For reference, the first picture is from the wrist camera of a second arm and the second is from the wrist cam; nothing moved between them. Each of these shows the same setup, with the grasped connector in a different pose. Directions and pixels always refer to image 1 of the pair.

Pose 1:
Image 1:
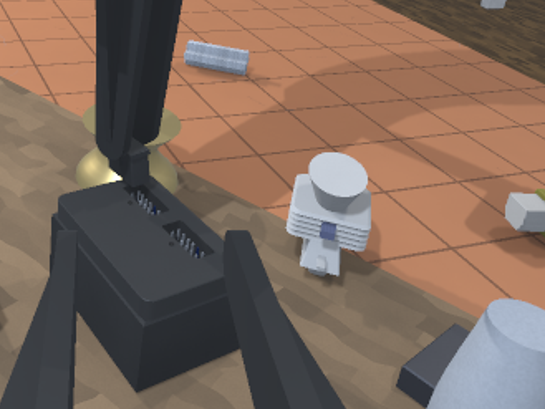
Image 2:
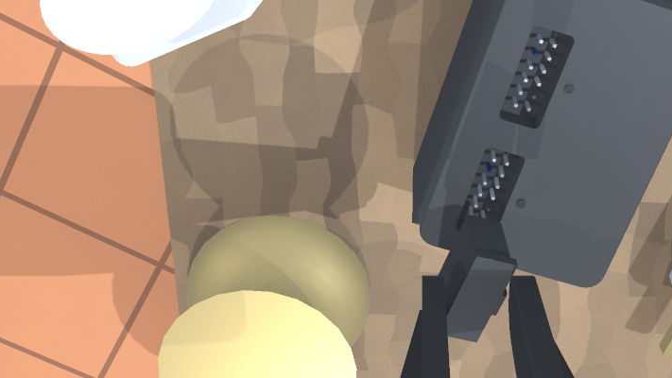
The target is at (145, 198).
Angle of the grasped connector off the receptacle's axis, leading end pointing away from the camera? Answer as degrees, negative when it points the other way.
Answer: -1
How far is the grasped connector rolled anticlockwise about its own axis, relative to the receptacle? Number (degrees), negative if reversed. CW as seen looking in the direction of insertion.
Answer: -2
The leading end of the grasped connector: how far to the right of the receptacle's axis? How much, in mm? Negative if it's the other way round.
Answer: -7.8
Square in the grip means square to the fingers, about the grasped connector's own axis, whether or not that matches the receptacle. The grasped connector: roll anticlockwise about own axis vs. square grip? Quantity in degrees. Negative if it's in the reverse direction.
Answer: -20
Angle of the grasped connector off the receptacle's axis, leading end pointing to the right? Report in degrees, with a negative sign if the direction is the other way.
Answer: +9
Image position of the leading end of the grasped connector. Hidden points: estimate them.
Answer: (129, 174)
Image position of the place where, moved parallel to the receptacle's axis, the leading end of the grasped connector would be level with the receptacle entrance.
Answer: (128, 180)

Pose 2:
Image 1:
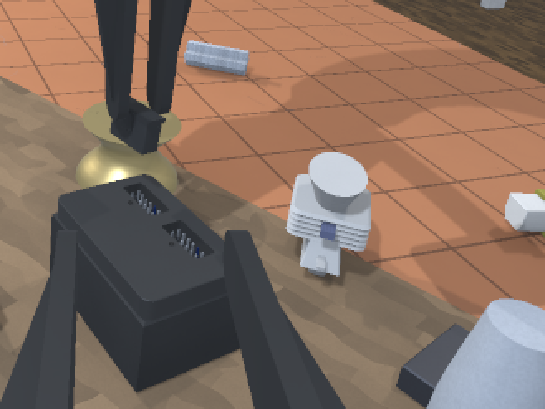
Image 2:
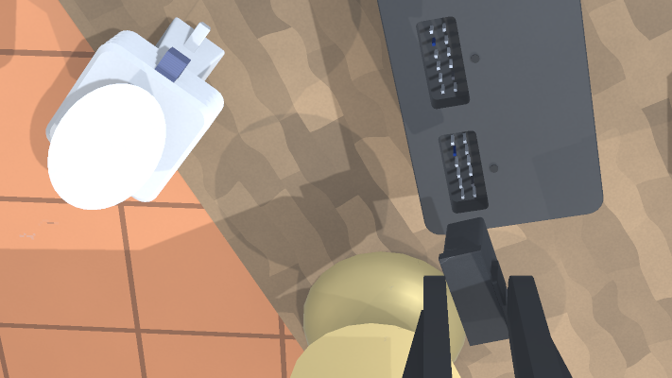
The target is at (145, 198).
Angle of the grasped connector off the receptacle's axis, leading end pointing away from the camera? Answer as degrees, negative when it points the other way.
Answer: -2
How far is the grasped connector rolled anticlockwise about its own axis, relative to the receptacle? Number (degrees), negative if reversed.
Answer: +7
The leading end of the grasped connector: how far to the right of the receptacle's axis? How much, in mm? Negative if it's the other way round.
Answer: -7.5
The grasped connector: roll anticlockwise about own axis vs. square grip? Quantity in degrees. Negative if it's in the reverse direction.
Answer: +18
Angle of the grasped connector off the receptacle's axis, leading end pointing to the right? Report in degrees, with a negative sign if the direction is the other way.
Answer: -3
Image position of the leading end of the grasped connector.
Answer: (132, 141)
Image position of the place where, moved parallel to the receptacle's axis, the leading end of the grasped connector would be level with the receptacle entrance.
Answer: (128, 184)

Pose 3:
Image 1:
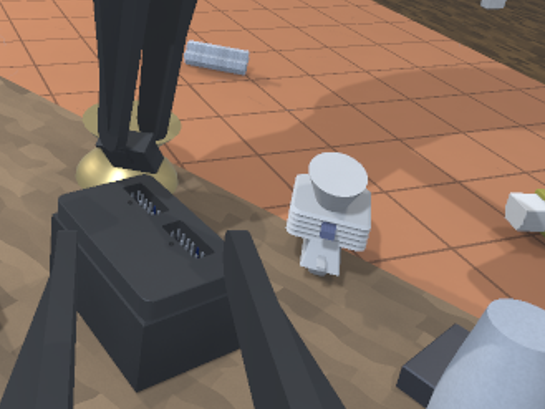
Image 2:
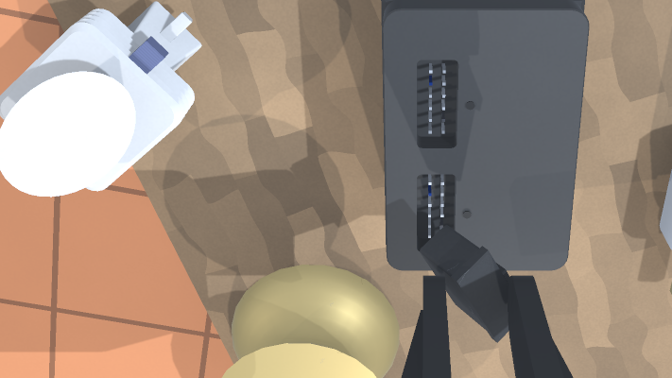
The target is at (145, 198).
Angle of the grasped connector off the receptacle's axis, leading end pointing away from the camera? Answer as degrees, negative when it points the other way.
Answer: +24
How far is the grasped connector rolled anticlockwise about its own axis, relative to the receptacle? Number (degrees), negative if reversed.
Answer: +29
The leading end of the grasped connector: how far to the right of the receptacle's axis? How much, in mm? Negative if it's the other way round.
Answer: -4.5
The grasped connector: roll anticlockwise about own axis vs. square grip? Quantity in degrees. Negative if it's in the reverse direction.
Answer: +30
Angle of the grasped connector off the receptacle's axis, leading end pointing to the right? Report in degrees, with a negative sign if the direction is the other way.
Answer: +25
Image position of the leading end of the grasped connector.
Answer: (138, 162)
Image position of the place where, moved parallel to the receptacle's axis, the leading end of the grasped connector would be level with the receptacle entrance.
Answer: (134, 195)

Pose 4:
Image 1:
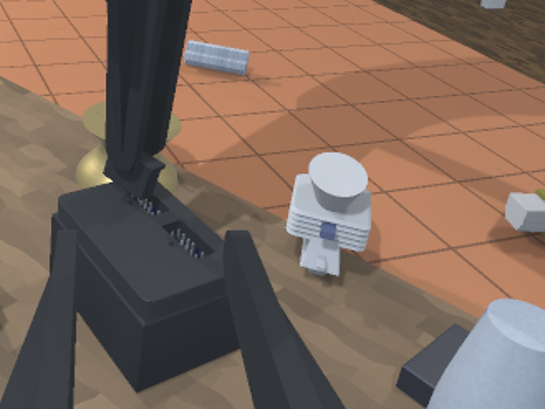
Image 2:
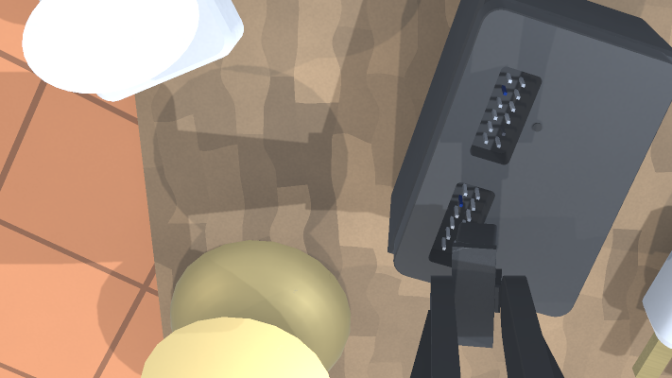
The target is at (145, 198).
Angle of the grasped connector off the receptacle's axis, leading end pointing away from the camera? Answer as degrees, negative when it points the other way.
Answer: -2
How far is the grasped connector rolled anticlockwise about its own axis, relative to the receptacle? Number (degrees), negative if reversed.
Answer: +18
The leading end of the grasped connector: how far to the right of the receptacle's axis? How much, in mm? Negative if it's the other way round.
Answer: -8.0
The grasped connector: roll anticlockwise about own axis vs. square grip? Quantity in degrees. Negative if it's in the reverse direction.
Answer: 0
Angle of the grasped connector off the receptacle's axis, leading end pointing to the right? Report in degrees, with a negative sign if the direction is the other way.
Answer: -10
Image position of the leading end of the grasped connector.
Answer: (127, 184)
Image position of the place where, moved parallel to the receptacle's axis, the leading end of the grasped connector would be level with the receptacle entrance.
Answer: (126, 194)

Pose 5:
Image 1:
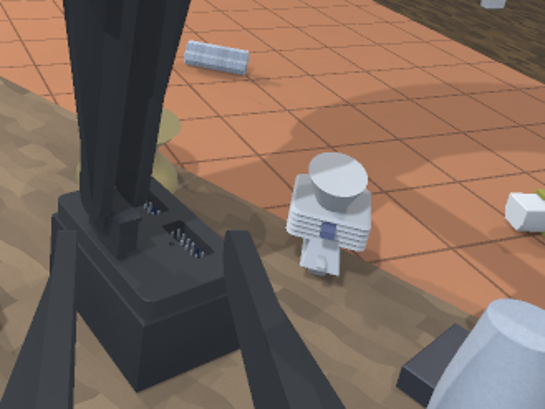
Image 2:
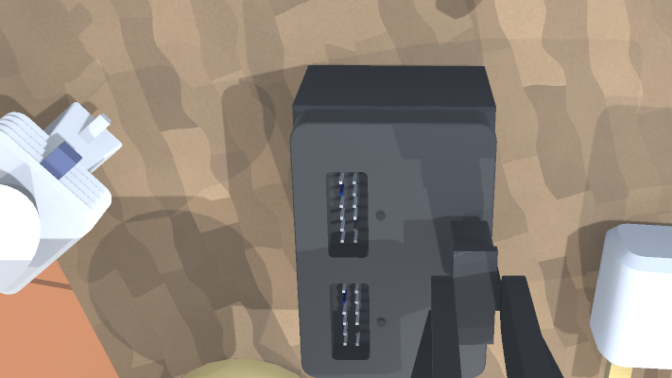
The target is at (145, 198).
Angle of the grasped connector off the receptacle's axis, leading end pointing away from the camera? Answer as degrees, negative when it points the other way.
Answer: +2
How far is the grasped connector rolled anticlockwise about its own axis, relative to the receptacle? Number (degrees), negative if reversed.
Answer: 0
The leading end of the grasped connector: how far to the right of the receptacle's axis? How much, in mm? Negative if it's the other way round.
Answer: -11.6
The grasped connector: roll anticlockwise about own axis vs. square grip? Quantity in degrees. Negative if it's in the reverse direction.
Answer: 0
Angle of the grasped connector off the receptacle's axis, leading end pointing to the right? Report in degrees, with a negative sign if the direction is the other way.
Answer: 0
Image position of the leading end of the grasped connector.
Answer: (111, 236)
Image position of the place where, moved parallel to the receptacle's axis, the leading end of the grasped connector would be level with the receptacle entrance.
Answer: (111, 242)

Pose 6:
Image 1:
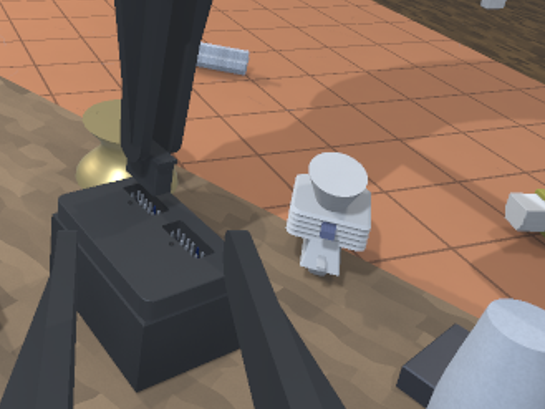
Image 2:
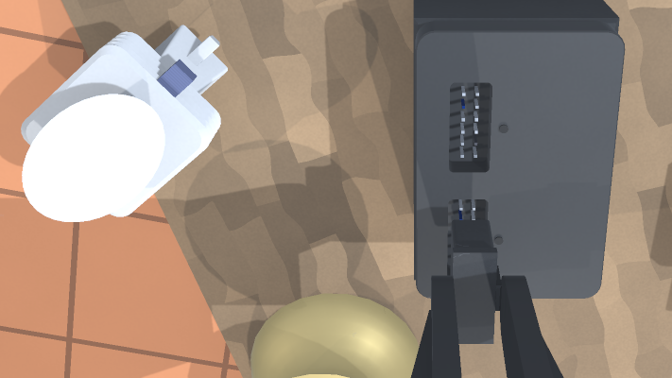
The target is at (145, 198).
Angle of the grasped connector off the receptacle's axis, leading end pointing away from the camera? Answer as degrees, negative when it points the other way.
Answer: 0
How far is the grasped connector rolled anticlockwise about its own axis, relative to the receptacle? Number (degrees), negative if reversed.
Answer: 0
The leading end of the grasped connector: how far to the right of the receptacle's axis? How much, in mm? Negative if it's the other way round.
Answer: 0.0
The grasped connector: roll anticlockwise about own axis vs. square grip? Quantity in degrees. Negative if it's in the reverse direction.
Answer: 0
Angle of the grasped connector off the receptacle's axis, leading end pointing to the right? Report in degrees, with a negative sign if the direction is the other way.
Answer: 0
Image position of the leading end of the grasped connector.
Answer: (147, 181)
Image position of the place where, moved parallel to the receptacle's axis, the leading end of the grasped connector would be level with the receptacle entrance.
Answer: (145, 198)
